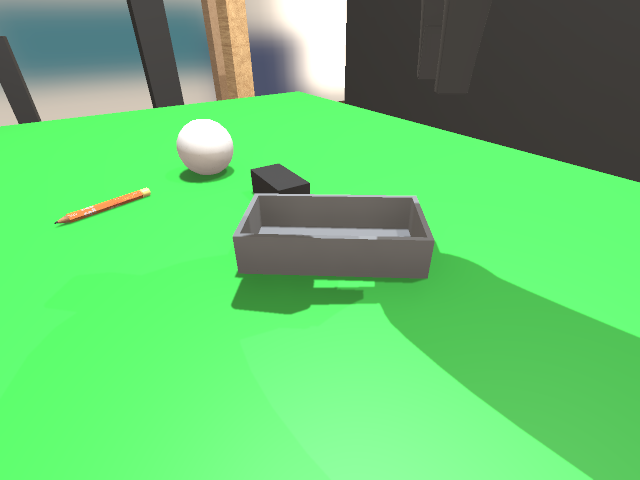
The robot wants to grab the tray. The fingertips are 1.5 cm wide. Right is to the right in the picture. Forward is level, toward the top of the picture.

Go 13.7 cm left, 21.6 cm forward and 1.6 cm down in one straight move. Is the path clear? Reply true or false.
true
